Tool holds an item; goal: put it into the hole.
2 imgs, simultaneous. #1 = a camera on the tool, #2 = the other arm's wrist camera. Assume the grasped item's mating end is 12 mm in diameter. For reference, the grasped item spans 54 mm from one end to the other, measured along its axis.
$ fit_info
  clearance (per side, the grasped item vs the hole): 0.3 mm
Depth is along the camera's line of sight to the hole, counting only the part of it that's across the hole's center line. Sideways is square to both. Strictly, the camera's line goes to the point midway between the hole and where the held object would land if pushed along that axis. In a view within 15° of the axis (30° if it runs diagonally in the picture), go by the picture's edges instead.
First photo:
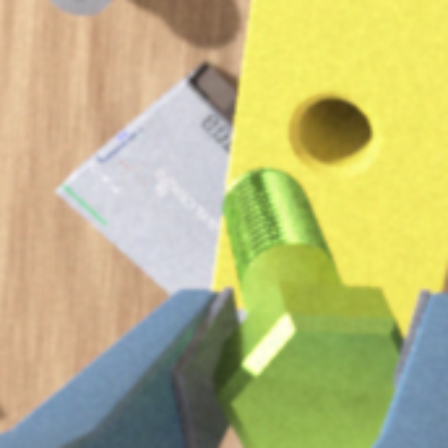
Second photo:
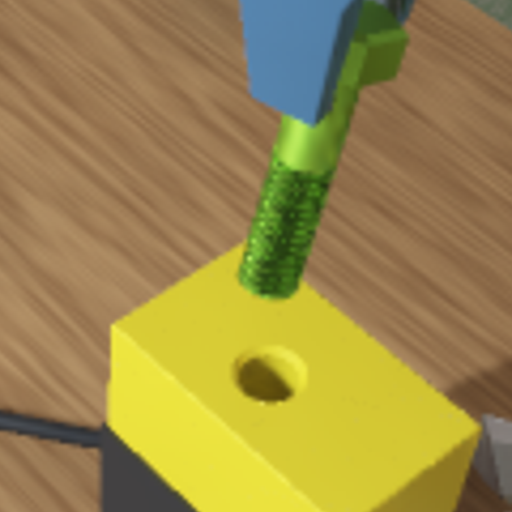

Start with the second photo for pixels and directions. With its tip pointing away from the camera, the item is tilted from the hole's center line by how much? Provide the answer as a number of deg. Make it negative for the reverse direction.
-17
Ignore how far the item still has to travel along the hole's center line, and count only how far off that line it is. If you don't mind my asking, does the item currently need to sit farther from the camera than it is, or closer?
farther
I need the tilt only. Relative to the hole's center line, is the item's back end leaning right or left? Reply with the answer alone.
right
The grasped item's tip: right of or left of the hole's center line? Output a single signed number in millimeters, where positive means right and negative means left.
-3.0
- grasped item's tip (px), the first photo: (265,204)
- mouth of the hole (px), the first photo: (334,135)
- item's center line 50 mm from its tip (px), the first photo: (323,384)
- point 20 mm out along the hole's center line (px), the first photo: (314,181)
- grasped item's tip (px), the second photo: (267,284)
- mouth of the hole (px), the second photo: (269,373)
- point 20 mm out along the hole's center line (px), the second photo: (279,308)
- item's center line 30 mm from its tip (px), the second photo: (310,140)
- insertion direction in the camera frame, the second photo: [-0.04, 0.58, 0.81]
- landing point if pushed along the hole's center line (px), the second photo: (252,387)
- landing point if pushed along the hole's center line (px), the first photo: (304,130)
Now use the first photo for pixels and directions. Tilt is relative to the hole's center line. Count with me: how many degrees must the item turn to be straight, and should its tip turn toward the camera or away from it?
10 degrees, toward the camera.
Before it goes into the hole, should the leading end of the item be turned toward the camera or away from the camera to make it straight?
toward
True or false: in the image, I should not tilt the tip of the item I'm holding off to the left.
True
